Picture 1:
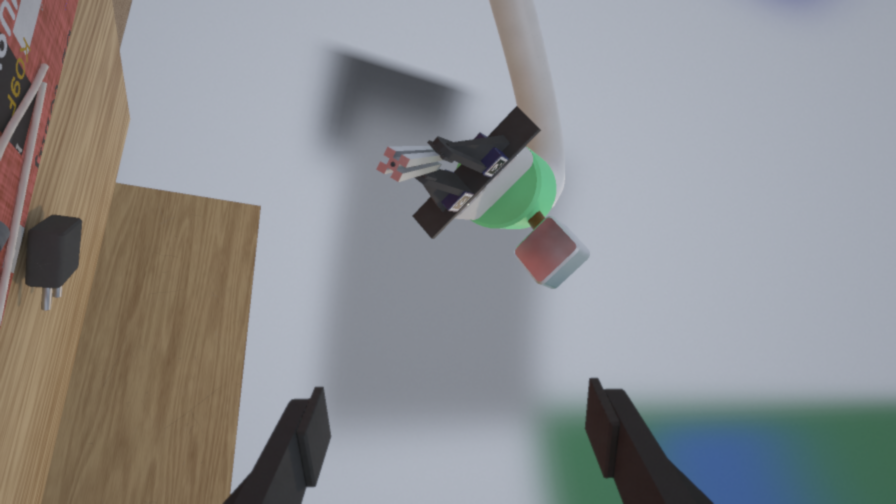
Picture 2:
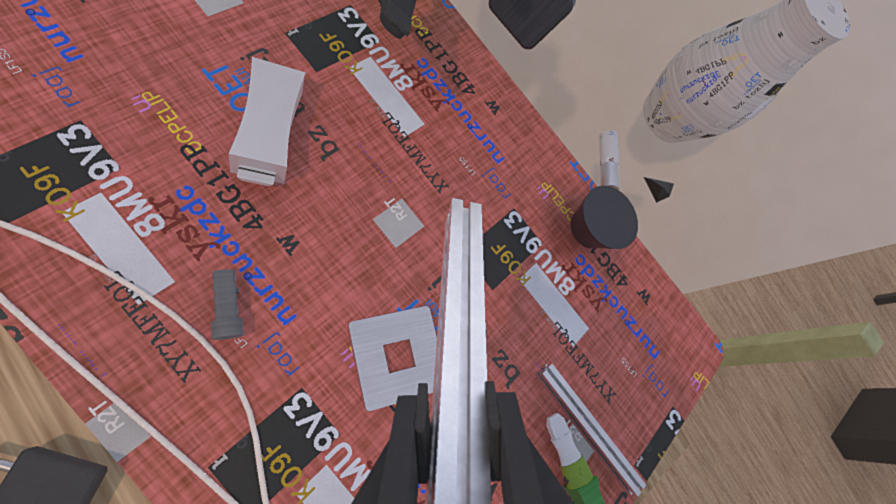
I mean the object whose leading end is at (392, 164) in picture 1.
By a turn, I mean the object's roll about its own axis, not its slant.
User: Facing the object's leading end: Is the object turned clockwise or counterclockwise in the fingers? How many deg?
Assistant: counterclockwise, 15 deg

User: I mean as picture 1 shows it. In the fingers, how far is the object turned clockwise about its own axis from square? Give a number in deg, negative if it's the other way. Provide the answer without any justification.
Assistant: -15

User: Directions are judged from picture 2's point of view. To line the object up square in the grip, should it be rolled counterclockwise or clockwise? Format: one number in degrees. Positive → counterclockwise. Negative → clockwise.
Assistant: 15
